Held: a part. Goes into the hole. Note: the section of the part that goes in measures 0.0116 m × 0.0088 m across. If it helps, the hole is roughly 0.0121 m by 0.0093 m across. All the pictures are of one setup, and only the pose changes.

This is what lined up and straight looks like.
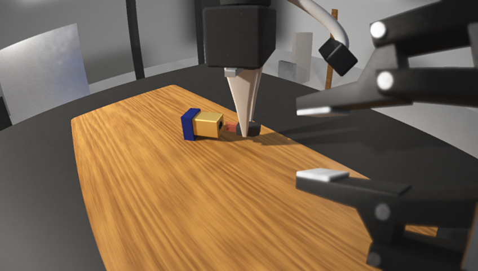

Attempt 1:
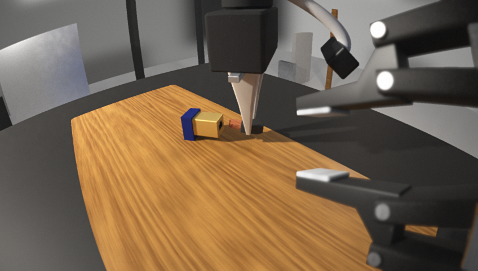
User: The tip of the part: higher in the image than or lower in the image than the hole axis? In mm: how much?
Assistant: 4.3 mm higher
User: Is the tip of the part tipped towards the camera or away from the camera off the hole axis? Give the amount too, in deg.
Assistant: 8 deg towards
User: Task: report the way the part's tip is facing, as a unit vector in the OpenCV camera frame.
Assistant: [-0.99, -0.13, 0.09]

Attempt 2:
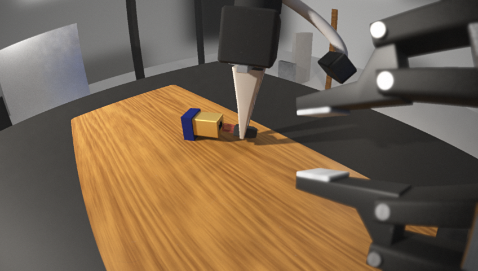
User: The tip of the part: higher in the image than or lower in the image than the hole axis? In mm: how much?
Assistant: 2.1 mm lower
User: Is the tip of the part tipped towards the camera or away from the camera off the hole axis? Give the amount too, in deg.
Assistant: 5 deg towards
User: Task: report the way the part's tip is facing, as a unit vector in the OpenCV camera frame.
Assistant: [-0.98, -0.17, 0.14]

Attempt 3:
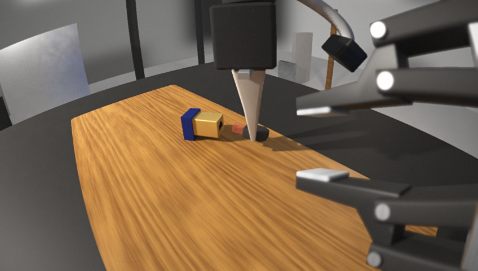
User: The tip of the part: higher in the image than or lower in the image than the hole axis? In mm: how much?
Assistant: 0.3 mm higher
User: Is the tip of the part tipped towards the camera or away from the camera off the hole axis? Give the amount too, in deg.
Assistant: 7 deg away
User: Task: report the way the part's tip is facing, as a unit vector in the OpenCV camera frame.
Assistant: [-0.91, -0.25, 0.34]

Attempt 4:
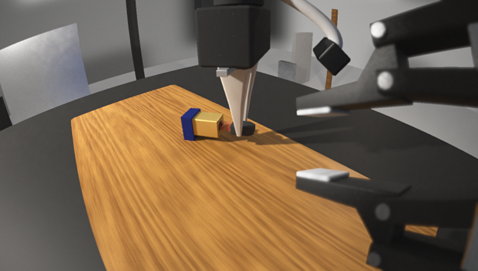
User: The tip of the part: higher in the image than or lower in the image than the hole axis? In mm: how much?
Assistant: 0.0 mm
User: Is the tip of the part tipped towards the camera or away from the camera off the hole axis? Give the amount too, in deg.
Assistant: 0 deg
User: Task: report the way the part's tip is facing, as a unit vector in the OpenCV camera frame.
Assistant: [-0.96, -0.12, 0.24]

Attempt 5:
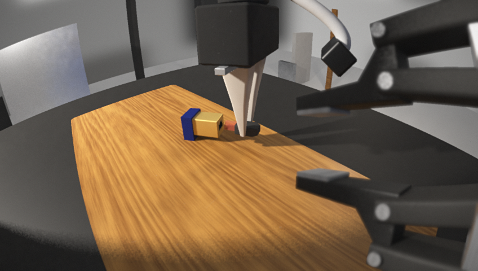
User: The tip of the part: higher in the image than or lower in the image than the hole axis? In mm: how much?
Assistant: 1.6 mm higher
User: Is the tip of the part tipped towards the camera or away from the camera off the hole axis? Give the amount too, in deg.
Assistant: 6 deg away
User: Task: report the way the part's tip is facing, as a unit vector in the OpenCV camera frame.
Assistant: [-0.93, -0.16, 0.33]

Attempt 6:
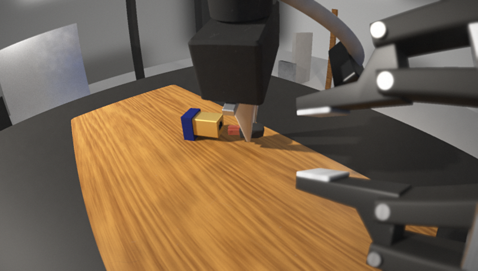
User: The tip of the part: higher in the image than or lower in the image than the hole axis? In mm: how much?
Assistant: 4.2 mm lower
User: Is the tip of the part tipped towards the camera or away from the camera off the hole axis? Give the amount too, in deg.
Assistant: 1 deg away
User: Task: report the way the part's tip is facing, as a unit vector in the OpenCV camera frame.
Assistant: [-0.97, -0.02, 0.24]

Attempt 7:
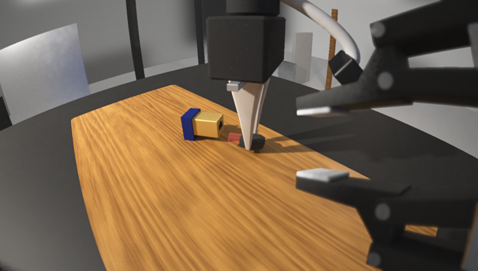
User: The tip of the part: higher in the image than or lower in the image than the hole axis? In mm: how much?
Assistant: 13.0 mm lower
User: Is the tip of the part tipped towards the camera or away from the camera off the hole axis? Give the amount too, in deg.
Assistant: 2 deg away
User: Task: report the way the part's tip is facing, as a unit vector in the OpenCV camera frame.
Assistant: [-0.95, -0.16, 0.28]
